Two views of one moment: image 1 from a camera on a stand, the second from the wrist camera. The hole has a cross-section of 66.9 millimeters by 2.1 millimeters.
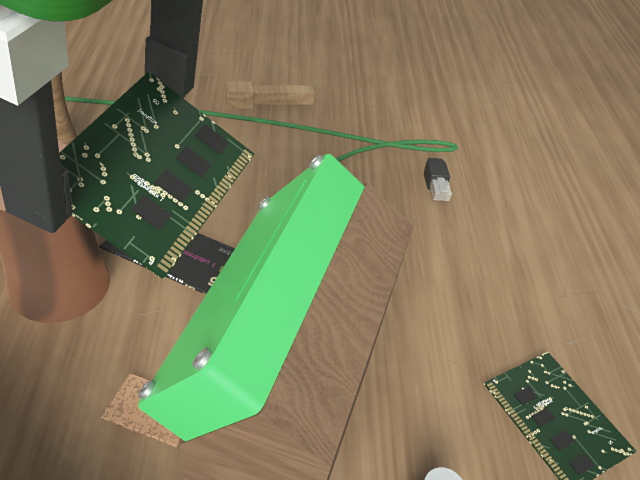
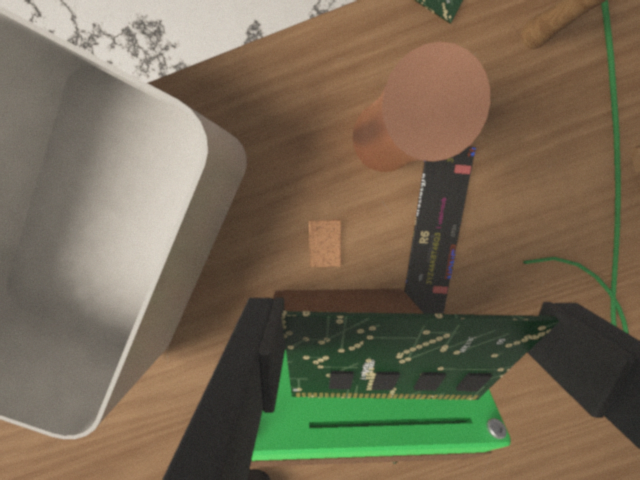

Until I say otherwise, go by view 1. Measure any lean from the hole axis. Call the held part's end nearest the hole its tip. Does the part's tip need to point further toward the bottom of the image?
Yes

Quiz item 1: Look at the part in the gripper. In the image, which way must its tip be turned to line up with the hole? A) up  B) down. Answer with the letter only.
B

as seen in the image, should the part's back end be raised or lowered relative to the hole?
it should be raised.

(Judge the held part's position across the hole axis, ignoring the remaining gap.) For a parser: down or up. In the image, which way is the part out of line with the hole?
down

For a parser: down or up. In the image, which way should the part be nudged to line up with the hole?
up

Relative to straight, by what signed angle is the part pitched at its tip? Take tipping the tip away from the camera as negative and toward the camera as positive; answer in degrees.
+5°

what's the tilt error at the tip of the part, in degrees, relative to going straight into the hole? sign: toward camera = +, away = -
+5°
